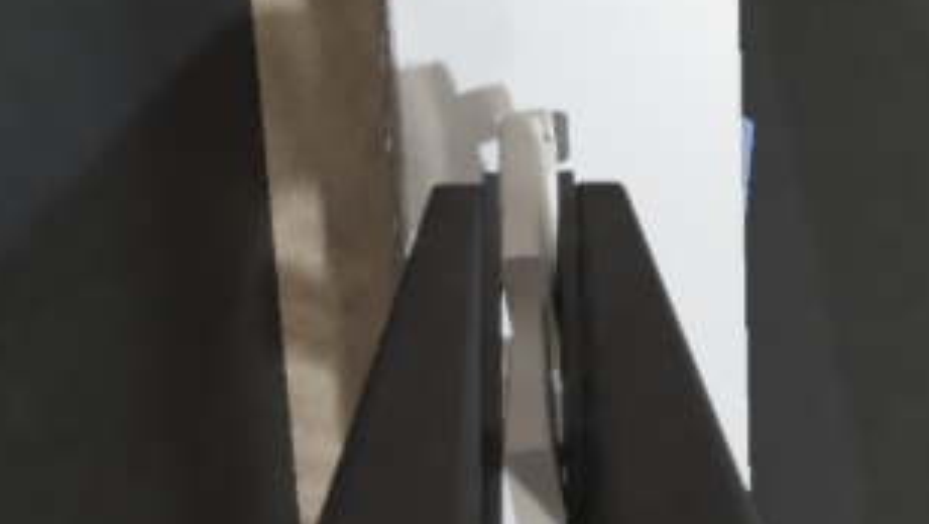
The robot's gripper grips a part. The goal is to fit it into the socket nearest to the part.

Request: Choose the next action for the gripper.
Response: Swing the part's rear end 10° to the right and 21° toward the top of the picture, pivoting on its tip. Roll it 8° clockwise, as seen from its rear end. Shift the part 0.21 cm to the right and 0.18 cm toward the bottom of the picture. Then push it straight in.
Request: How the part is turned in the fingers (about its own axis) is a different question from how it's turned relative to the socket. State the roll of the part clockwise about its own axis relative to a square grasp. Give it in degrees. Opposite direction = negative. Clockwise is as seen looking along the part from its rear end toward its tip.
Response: -8
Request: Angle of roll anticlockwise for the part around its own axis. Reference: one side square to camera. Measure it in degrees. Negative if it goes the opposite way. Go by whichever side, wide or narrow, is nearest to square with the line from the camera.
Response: 7
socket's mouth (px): [542, 138]
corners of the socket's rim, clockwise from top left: [513, 114], [568, 108], [570, 162], [516, 168]
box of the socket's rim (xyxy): [513, 108, 570, 168]
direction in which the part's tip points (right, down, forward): [-0.01, -0.65, 0.76]
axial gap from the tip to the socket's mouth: 0.43 cm
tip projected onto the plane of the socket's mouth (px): [515, 117]
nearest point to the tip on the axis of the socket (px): [554, 153]
